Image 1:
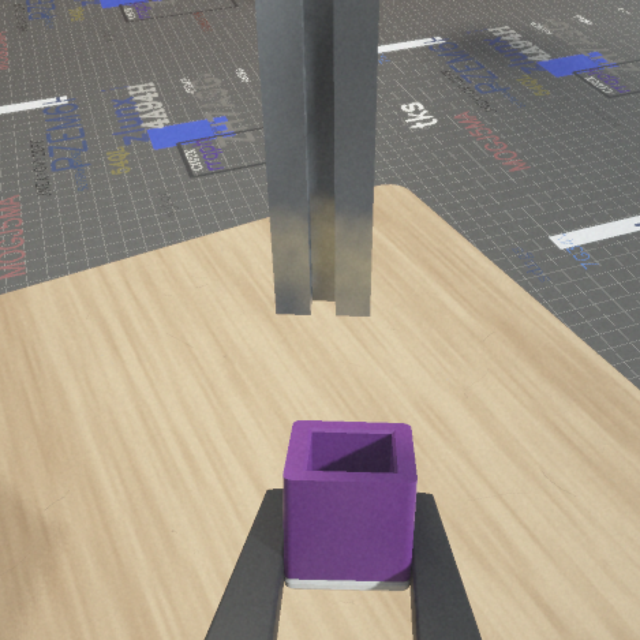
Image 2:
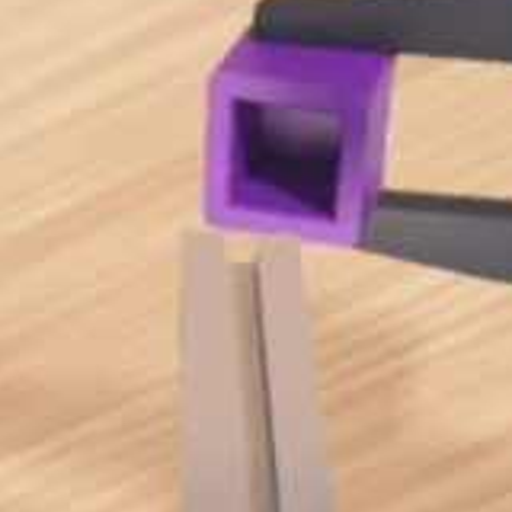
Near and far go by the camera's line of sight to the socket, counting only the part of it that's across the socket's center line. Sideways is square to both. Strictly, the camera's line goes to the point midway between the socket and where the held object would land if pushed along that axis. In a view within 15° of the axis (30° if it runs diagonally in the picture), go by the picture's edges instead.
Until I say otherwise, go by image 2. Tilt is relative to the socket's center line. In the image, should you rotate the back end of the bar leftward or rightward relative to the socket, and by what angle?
Leftward, 15°

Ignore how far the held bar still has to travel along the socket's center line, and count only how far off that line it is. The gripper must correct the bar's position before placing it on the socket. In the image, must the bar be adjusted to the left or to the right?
To the left

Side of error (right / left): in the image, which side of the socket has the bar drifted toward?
Right

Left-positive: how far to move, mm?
2.9 mm

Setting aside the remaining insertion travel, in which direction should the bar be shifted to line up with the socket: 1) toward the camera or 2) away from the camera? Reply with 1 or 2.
1

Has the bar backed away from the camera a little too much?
Yes
